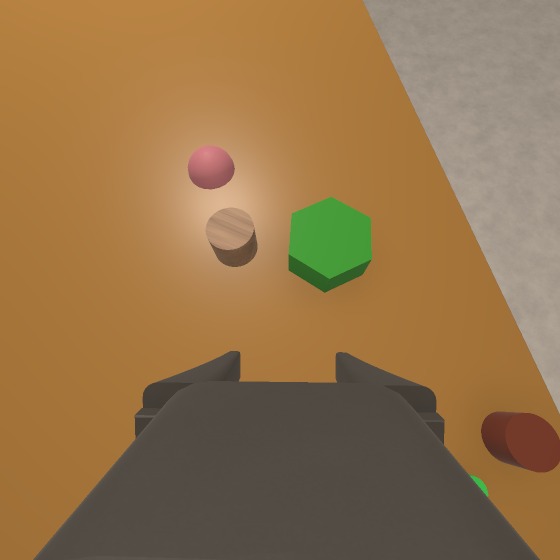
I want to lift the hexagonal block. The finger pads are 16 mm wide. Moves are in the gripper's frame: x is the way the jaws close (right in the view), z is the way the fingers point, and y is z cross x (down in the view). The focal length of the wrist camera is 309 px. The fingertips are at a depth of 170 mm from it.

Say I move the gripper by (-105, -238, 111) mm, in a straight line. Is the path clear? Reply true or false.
true

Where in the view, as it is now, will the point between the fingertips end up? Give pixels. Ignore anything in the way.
(167, 49)

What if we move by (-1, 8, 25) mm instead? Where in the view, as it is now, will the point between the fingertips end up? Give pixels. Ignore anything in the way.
(286, 363)

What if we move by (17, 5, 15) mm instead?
(316, 365)
